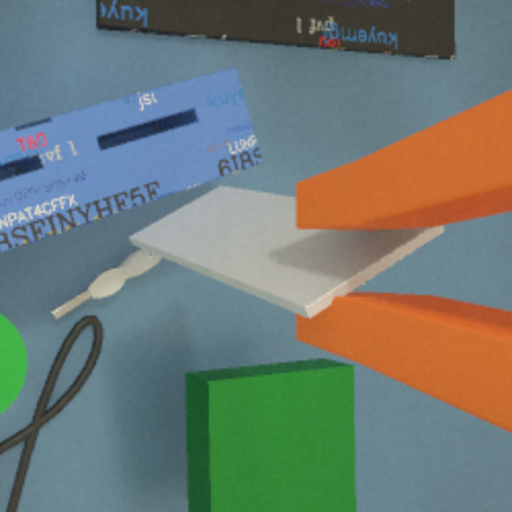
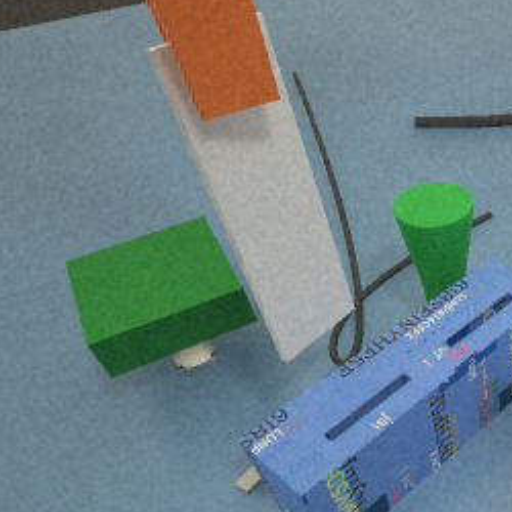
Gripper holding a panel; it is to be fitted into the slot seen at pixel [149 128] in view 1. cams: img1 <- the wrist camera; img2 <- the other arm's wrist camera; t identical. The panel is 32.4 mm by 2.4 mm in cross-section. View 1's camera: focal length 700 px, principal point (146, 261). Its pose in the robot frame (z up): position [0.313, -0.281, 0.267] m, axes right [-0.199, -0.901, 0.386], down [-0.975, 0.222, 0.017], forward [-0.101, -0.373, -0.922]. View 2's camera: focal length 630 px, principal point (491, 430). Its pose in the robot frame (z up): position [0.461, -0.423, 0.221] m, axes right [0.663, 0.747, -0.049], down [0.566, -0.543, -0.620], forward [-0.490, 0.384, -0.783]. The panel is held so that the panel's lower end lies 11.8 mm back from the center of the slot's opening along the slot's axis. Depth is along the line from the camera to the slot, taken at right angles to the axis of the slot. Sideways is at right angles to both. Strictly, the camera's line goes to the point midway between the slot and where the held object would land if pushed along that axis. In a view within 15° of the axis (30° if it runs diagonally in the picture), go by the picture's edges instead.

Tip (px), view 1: (177, 214)
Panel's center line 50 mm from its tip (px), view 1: (268, 239)
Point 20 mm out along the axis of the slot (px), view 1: (177, 117)
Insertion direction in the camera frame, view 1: [-0.39, -0.02, 0.92]
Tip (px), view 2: (320, 333)
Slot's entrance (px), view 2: (368, 405)
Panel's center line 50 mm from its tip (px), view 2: (264, 183)
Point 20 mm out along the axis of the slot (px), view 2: (355, 361)
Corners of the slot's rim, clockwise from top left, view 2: (322, 434), (403, 372), (411, 378), (331, 440)
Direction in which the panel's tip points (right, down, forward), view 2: [0.12, 0.72, 0.68]
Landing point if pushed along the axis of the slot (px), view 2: (329, 359)
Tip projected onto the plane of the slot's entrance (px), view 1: (160, 216)
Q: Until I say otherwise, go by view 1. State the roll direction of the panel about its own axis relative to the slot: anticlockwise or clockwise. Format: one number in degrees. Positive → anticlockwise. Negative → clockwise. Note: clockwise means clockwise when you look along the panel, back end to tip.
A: +10
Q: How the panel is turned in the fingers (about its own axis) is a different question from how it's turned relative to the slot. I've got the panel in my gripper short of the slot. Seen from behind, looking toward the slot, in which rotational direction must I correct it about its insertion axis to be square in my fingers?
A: Clockwise
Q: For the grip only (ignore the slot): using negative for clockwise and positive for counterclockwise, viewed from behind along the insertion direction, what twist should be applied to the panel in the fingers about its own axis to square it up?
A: -29°
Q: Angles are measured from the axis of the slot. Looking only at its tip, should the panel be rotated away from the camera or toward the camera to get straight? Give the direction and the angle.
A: Toward the camera, 3°
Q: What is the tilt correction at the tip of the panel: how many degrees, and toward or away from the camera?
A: 3° toward the camera
